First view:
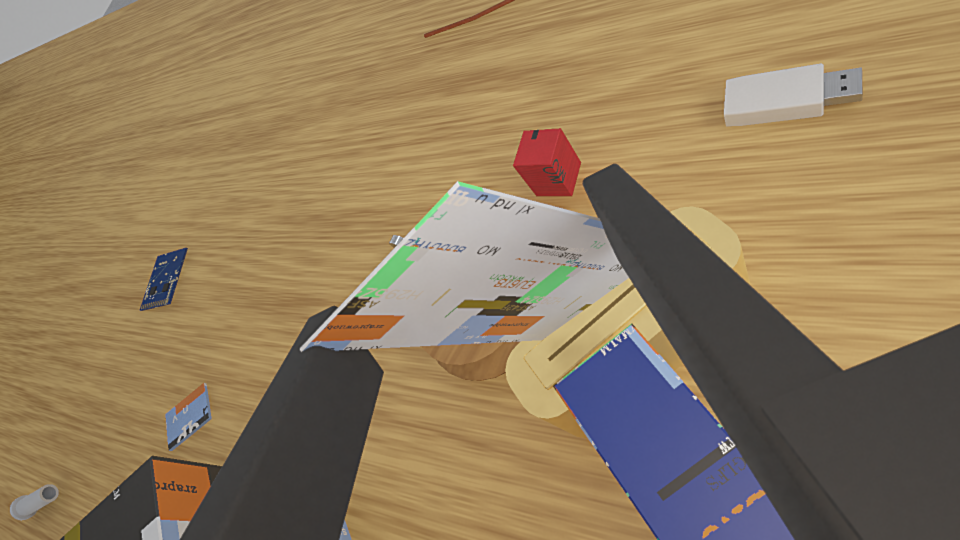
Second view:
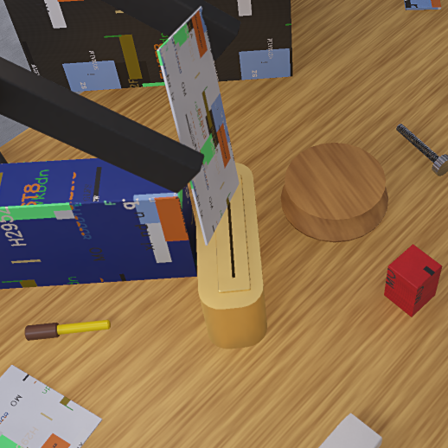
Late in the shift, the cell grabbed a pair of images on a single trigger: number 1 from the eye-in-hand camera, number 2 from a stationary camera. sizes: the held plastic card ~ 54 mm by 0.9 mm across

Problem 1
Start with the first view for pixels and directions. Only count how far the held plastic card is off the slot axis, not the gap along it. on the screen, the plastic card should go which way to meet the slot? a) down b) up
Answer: b
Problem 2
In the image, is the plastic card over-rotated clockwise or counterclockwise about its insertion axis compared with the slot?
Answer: clockwise
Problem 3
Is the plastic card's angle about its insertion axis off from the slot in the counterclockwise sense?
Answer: No.
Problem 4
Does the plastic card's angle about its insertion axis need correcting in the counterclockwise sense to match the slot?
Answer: Yes.
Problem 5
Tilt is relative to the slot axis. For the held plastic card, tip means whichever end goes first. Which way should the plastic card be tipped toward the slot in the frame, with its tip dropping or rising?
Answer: dropping
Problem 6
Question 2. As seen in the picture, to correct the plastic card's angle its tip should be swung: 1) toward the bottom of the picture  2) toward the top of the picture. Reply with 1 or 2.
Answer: 1
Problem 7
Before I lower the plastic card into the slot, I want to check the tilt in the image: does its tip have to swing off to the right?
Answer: No
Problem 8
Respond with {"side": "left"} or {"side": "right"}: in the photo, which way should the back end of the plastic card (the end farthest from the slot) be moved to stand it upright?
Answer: {"side": "right"}
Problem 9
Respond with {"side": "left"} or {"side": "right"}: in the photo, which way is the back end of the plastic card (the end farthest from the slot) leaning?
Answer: {"side": "left"}
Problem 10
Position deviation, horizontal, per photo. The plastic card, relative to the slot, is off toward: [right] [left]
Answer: Right
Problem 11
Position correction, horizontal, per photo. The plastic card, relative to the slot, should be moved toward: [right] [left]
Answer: Left
